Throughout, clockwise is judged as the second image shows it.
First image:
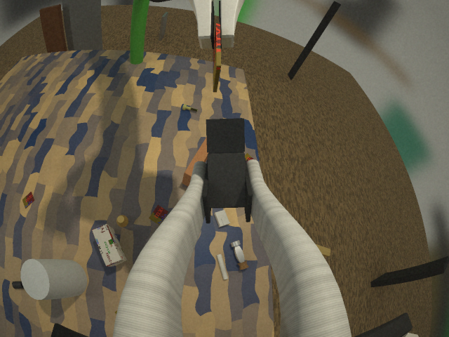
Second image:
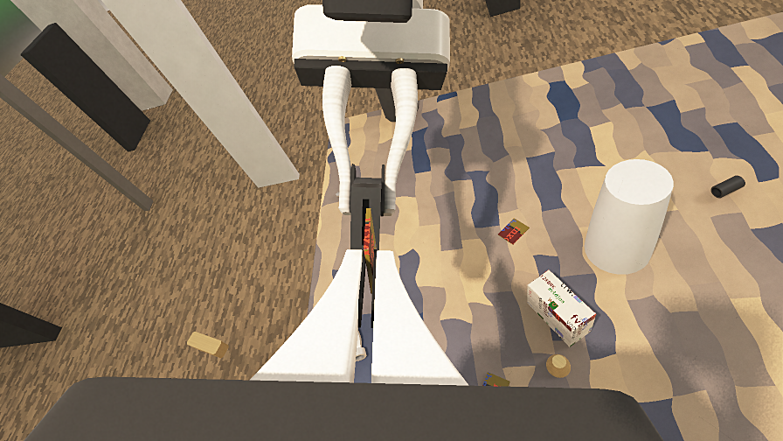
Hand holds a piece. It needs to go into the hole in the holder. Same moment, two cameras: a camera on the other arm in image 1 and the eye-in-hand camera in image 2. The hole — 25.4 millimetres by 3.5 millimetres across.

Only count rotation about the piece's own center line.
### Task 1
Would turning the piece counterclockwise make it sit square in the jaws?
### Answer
No
